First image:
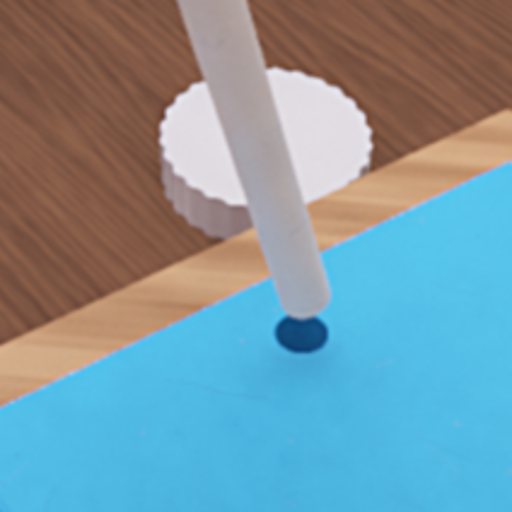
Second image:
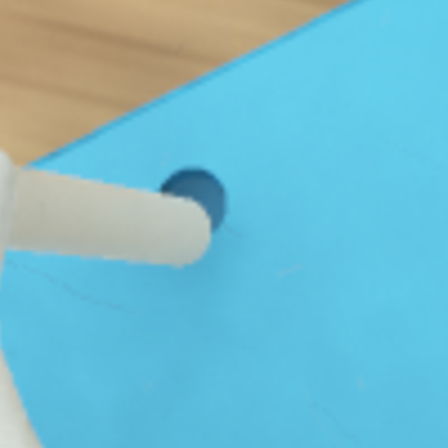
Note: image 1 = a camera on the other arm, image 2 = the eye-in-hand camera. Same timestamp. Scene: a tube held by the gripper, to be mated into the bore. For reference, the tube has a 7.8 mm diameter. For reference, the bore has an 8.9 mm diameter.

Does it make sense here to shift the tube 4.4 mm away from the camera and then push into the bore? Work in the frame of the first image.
Not yet. Tilt the tube's top 14.5° right and 4.8° away from the camera, pivoting on its tip. Then make that move, and slide it straight in.
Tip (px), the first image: (305, 297)
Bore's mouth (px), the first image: (301, 333)
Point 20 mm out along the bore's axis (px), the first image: (308, 241)
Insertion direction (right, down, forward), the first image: [-0.04, 0.55, 0.83]
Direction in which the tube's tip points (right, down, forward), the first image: [0.21, 0.48, 0.85]
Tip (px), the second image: (180, 231)
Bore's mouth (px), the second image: (191, 203)
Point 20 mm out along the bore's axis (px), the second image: (183, 188)
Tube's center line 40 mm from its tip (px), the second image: (53, 213)
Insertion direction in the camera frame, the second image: [0.03, 0.31, 0.95]
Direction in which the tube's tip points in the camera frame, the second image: [0.30, 0.28, 0.91]
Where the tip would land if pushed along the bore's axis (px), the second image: (185, 239)
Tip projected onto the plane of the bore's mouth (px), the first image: (301, 353)
